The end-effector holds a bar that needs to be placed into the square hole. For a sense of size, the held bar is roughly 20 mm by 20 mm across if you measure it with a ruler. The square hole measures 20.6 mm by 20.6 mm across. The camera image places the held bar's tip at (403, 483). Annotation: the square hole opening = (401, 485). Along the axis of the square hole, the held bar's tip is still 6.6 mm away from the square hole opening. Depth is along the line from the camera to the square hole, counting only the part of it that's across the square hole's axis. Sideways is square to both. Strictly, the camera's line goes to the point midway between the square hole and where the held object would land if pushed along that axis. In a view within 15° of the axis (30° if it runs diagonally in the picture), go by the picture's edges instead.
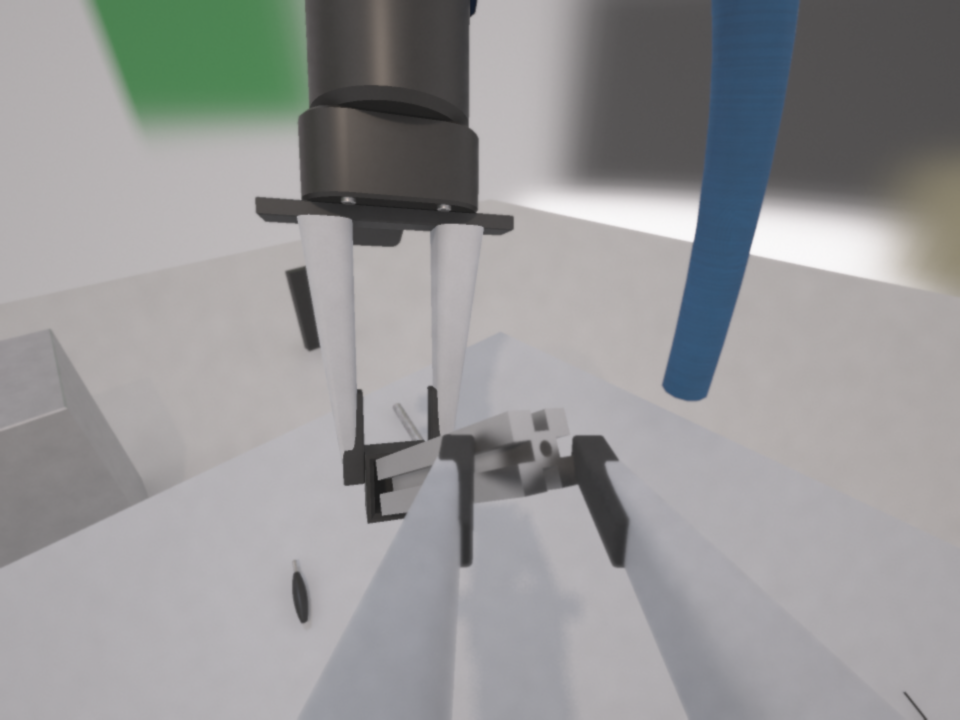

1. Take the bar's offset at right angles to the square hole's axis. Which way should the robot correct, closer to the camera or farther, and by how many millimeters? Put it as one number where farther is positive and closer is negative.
+2.5 mm
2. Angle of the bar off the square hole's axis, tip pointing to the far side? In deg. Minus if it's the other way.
+9.7
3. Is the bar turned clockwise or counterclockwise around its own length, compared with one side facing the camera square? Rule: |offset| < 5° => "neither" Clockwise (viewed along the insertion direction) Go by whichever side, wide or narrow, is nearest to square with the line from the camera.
neither
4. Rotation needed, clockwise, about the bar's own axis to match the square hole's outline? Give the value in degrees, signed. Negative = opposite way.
+0.3
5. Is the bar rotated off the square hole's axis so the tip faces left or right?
left
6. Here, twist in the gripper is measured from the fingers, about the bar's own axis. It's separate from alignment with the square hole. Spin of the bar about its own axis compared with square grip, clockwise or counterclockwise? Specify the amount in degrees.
counterclockwise, 12.8°
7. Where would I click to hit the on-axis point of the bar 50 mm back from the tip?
(478, 464)
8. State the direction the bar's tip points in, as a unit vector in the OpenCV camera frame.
[-0.58, 0.32, 0.75]
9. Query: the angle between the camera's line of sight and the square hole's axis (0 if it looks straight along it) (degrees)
16.8°
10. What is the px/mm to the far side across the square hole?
2.4
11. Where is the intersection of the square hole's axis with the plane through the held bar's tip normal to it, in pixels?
(403, 490)
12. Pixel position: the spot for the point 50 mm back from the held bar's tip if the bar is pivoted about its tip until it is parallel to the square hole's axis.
(426, 531)
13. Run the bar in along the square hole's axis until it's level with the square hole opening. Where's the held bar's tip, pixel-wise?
(401, 478)
